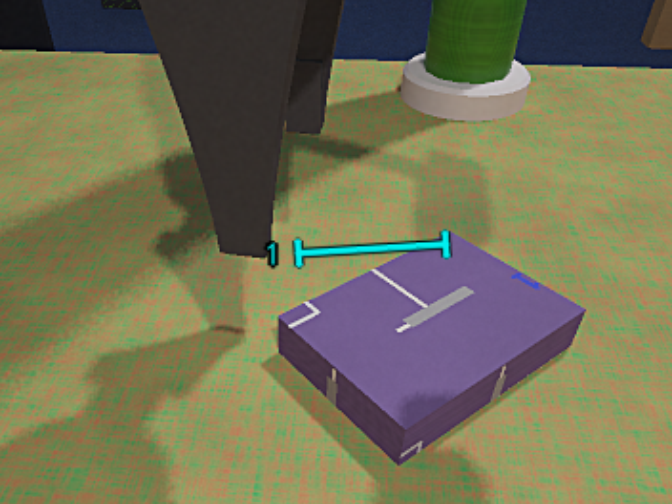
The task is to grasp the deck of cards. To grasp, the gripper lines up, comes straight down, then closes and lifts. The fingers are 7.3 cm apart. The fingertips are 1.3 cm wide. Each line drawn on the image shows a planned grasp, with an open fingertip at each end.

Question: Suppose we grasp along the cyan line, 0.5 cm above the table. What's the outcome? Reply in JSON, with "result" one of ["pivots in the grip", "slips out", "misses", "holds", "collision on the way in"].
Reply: {"result": "misses"}
